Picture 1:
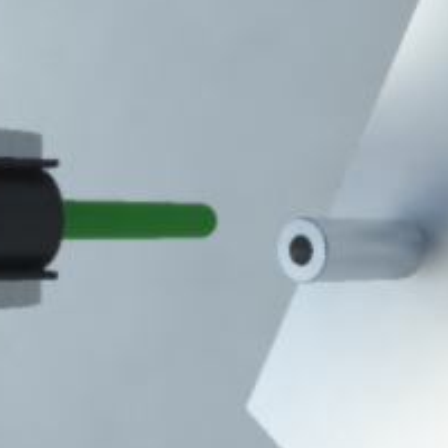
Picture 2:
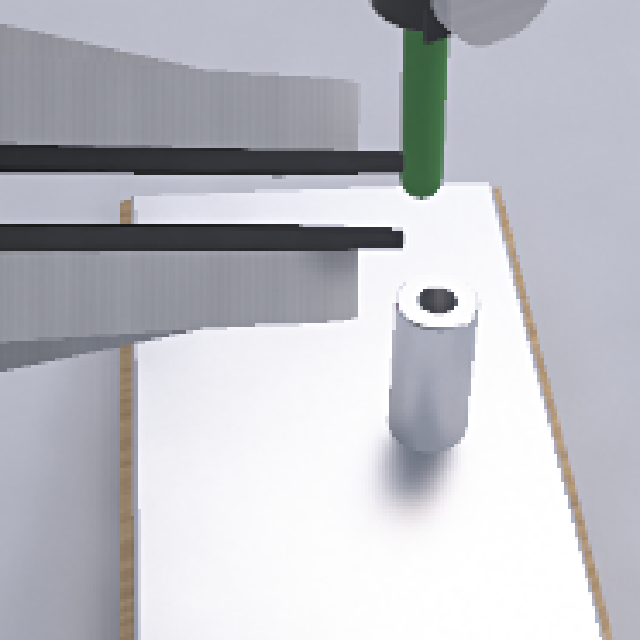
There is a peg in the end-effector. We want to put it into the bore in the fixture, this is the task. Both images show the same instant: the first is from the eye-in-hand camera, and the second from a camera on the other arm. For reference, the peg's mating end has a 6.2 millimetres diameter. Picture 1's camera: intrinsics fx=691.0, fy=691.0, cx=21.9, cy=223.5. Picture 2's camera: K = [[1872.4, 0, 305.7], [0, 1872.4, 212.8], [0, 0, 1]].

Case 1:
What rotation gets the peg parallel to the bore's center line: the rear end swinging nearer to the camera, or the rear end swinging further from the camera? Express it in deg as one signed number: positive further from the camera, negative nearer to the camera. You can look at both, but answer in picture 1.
2
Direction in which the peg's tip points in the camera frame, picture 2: [0.02, 0.76, 0.65]
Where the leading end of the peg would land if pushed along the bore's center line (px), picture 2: x=410, y=343
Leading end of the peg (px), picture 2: x=420, y=193
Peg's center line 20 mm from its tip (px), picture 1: x=114, y=220
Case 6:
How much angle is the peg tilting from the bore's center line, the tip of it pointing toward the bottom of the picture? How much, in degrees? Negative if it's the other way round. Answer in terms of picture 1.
0
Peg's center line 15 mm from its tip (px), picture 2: x=423, y=109
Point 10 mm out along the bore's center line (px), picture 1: x=261, y=250
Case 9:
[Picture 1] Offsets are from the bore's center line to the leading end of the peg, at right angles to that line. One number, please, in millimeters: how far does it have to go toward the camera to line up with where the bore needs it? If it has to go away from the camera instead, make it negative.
-9.2 mm
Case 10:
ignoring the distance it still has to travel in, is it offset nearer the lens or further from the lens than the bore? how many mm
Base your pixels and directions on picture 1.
nearer the lens, 9.2 mm
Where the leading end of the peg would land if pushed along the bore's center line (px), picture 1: x=337, y=221
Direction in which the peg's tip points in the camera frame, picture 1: [0.90, 0.00, 0.43]
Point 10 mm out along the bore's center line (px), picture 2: x=441, y=251
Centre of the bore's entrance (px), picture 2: x=437, y=300
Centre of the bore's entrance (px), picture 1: x=300, y=250
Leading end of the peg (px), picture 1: x=212, y=220
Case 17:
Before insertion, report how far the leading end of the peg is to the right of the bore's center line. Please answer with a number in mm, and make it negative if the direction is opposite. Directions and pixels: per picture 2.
-3.7
